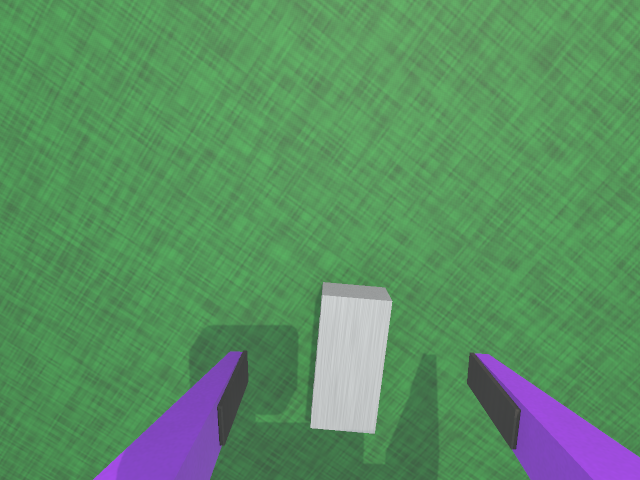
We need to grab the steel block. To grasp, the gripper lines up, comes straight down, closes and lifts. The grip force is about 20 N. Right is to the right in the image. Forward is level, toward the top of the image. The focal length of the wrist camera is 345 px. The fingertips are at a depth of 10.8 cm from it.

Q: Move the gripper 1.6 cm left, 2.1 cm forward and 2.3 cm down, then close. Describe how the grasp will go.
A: A finger catches its edge, and pushes it aside.

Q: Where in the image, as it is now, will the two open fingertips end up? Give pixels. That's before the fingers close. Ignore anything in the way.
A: [215, 280] and [402, 281]
